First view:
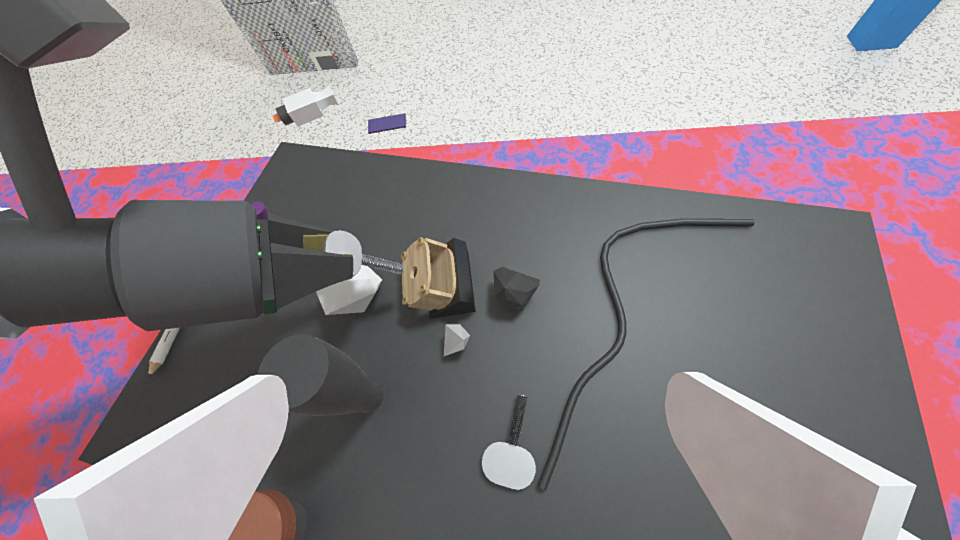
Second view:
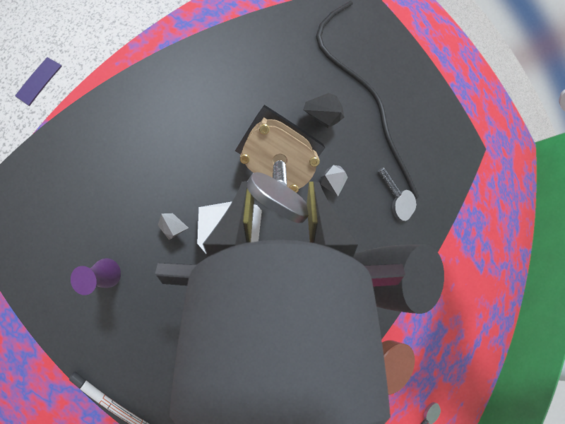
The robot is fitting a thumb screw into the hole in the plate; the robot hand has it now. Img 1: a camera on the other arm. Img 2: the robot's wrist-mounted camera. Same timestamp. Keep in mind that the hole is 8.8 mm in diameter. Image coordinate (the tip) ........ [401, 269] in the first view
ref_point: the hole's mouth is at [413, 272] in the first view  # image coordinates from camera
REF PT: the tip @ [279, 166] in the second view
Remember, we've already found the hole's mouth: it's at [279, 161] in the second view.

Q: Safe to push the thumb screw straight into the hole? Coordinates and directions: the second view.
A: Yes. It's lined up and straight, so slide it straight in.

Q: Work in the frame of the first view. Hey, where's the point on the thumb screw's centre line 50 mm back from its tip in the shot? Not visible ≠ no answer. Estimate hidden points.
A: [333, 252]

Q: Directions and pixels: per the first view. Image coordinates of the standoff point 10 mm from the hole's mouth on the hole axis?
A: [401, 269]

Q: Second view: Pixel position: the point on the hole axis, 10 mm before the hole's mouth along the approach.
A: [279, 166]

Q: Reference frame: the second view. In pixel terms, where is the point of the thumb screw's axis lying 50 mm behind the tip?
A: [279, 202]

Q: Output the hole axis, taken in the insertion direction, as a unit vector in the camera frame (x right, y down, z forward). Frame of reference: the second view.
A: [-0.01, -0.47, 0.88]

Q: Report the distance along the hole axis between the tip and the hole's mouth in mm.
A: 10.3 mm

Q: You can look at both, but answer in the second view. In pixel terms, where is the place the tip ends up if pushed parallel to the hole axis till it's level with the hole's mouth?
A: [279, 161]

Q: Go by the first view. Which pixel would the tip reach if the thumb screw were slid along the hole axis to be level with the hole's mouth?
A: [413, 272]

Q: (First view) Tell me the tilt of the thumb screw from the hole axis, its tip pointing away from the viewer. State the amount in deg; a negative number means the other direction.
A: 0
